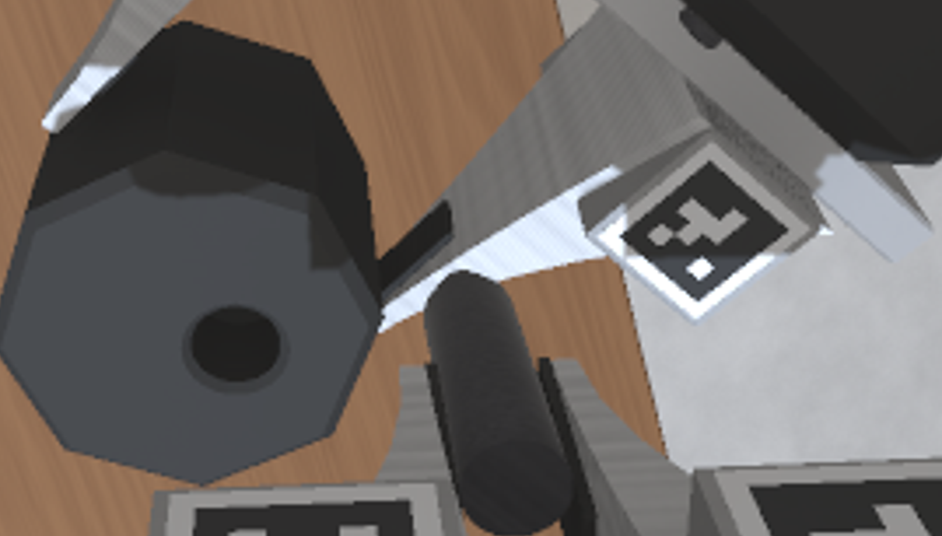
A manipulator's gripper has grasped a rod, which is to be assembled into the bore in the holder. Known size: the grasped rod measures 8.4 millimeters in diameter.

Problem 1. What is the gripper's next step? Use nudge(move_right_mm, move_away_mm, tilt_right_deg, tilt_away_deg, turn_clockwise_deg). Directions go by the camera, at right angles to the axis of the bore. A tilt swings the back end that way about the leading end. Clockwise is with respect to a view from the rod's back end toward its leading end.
nudge(-23.2, 11.9, 0, 7, 0)

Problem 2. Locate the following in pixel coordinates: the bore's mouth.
(235, 350)

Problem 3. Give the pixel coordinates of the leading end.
(462, 292)

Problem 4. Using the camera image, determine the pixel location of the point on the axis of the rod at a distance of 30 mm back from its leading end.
(507, 458)

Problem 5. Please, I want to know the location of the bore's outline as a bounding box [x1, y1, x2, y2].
[190, 311, 280, 387]

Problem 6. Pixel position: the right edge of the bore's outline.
(280, 347)

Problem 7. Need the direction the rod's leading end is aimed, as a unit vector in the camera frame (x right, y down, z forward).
[0.02, -0.35, 0.94]

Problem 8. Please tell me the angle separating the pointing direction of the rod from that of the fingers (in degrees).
5°

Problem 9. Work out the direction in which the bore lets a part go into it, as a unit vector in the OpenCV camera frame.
[0.01, -0.46, 0.89]

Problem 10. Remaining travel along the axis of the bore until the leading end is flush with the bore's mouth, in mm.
10.5 mm

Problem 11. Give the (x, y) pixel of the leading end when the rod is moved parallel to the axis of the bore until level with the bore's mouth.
(450, 238)
